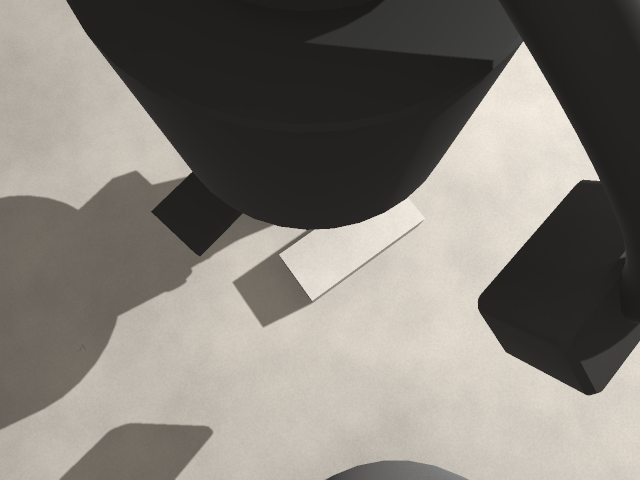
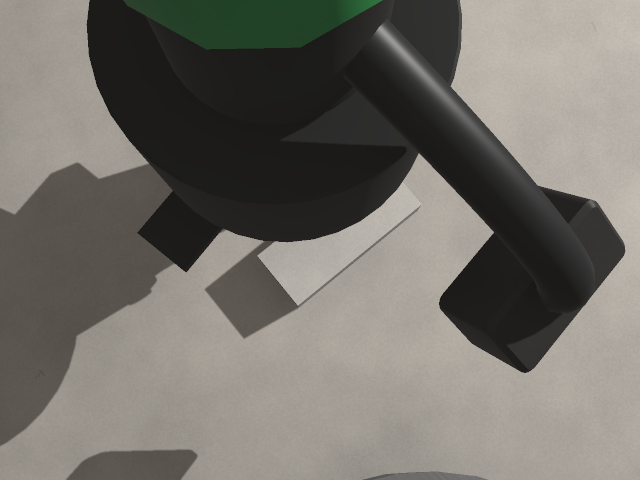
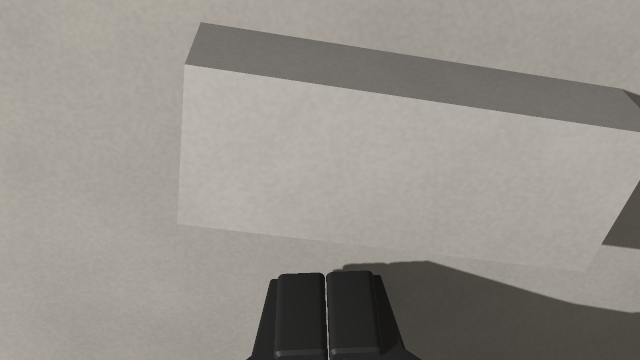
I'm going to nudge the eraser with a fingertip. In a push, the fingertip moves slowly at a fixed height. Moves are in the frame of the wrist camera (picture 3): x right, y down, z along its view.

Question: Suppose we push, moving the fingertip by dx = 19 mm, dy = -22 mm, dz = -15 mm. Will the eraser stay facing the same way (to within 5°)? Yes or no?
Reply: No
